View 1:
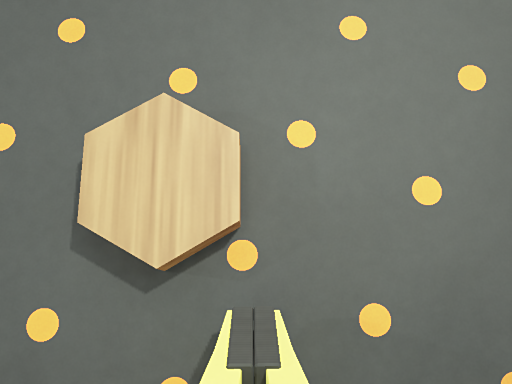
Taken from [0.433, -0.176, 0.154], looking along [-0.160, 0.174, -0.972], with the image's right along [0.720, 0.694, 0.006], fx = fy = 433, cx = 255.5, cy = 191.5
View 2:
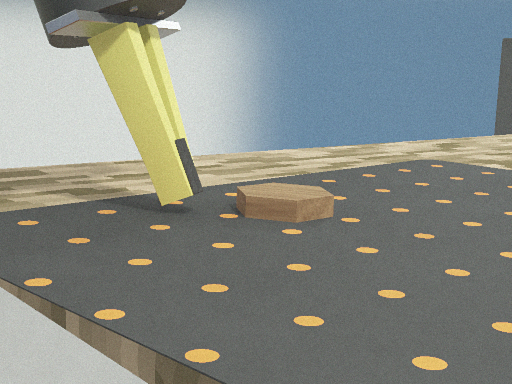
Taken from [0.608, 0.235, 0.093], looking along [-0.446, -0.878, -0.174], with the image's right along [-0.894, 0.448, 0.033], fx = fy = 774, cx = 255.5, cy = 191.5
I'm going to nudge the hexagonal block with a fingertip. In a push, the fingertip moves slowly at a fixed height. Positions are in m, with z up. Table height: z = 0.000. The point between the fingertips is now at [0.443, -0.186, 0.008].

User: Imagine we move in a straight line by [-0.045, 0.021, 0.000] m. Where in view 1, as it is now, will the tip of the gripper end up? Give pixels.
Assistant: [203, 199]

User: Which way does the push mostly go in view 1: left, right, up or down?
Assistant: up

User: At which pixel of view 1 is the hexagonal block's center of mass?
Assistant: [164, 181]

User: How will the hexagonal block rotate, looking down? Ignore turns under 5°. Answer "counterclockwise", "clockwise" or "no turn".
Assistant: counterclockwise
